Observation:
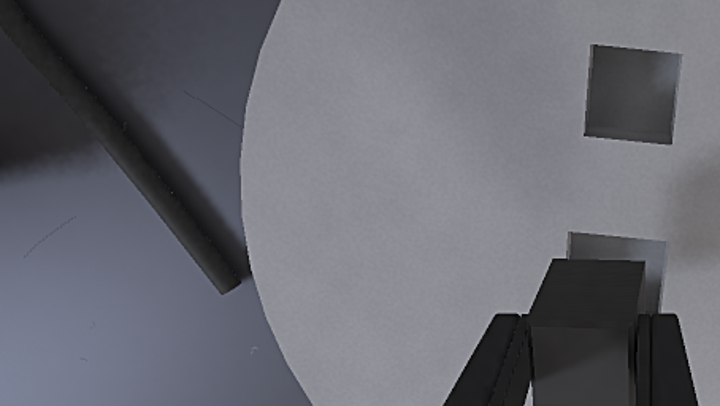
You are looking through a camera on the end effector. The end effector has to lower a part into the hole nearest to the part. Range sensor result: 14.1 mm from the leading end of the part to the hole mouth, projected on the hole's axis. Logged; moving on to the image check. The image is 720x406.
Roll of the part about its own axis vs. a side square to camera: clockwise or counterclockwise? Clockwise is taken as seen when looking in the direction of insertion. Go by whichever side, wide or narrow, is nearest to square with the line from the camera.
counterclockwise
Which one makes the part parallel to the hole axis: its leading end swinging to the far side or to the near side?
far side
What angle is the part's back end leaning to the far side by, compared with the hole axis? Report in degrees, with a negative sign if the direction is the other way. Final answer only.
4
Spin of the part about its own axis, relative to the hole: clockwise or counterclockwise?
counterclockwise
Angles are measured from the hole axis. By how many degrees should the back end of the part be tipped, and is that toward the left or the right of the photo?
4°, toward the right.
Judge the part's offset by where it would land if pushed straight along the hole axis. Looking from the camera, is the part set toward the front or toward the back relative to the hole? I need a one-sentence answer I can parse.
It is set toward the front.
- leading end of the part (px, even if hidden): (600, 299)
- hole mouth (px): (614, 283)
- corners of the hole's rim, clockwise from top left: (567, 231), (669, 241), (658, 332), (561, 323)
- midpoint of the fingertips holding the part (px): (586, 338)
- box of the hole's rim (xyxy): [561, 231, 669, 332]
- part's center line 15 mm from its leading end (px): (589, 340)
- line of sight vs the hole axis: 22°
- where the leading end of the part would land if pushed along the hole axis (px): (604, 270)
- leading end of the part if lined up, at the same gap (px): (611, 312)
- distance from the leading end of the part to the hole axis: 3 mm
